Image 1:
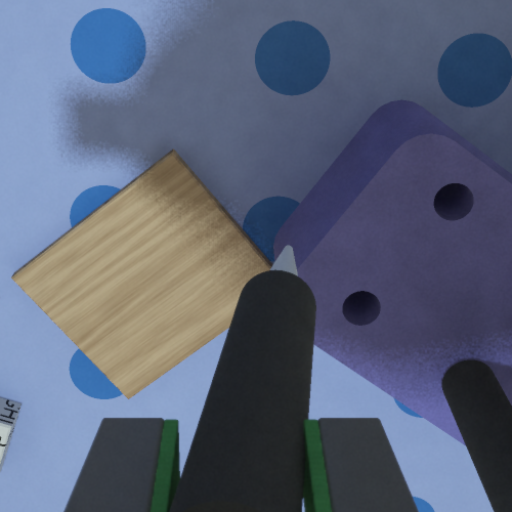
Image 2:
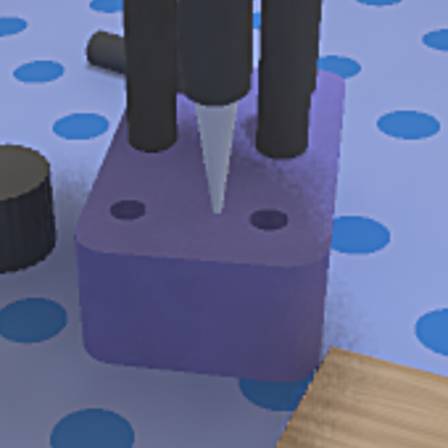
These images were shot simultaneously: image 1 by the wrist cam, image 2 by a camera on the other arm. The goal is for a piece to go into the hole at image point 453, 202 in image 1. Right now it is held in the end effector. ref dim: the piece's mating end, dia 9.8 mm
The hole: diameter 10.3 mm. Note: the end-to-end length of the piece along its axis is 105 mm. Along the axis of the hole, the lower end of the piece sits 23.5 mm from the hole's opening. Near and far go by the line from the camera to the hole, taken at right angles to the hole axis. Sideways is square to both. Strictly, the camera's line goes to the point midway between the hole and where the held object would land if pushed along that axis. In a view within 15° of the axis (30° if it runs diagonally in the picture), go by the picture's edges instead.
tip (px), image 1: x=288, y=249
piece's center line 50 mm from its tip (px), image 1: x=270, y=341
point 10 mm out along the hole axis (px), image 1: x=464, y=215
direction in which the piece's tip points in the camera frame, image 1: [0.12, -0.21, 0.97]
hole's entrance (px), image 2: x=128, y=209
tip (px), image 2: x=217, y=210
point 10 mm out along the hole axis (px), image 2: x=126, y=178
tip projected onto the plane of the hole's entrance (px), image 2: x=216, y=291
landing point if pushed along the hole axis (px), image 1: x=283, y=212
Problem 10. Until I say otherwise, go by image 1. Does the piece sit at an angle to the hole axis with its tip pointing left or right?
right
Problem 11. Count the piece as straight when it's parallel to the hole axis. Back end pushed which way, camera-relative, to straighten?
Away from the camera.
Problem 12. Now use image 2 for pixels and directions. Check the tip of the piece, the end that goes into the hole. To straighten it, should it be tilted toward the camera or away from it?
Toward the camera
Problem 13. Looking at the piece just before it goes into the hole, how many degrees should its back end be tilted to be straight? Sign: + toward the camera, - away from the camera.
-8°
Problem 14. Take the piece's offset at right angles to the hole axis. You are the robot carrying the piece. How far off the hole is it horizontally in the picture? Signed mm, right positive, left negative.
+22 mm
